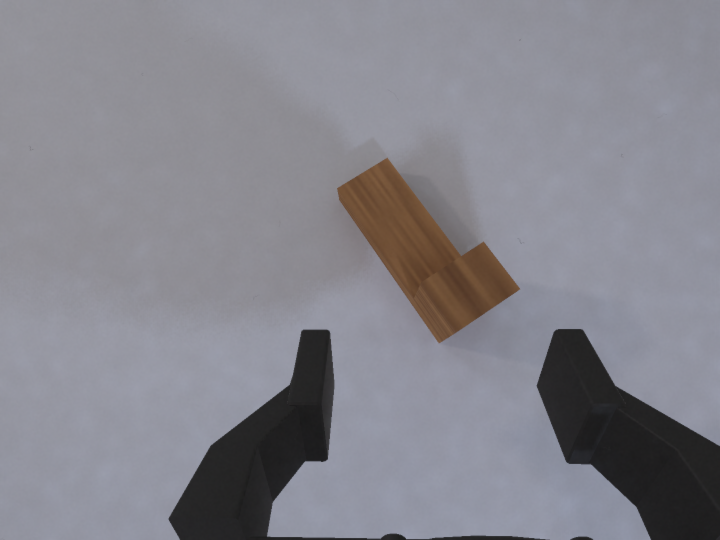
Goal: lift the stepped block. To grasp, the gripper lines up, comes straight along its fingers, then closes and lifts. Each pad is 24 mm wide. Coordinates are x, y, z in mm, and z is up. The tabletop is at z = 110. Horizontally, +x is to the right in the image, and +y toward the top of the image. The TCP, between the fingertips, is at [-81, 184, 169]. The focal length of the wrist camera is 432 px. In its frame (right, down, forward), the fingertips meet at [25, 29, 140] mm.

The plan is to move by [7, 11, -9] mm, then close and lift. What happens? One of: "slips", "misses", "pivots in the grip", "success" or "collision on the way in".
misses
